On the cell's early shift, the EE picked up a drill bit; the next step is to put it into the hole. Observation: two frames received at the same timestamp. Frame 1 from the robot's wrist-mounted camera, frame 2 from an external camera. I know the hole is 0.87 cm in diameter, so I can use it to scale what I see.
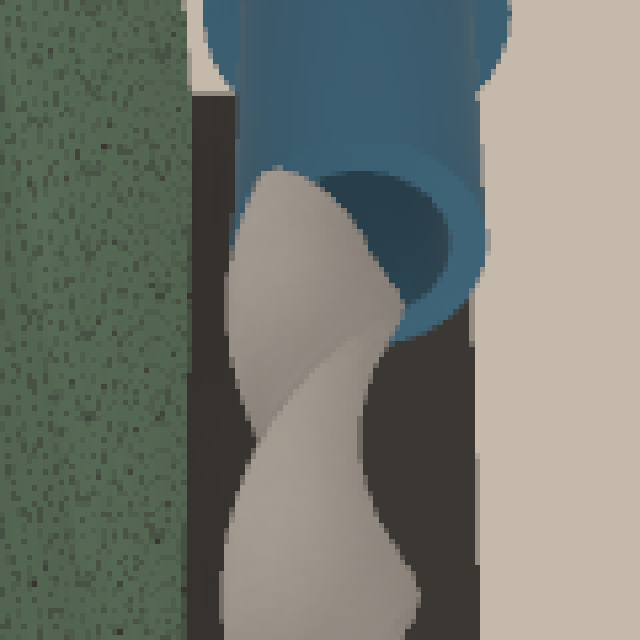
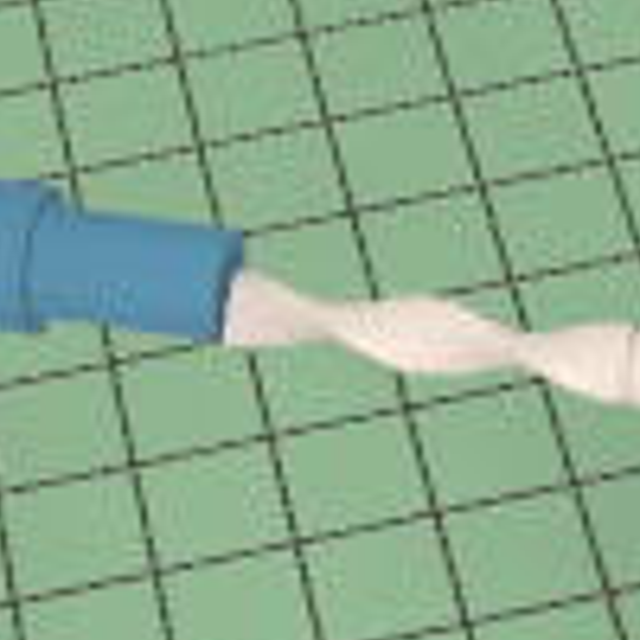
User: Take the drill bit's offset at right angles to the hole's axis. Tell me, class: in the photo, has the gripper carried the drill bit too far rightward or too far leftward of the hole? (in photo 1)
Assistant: It has carried it too far leftward.
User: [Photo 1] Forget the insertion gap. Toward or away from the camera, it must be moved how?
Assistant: Away from the camera
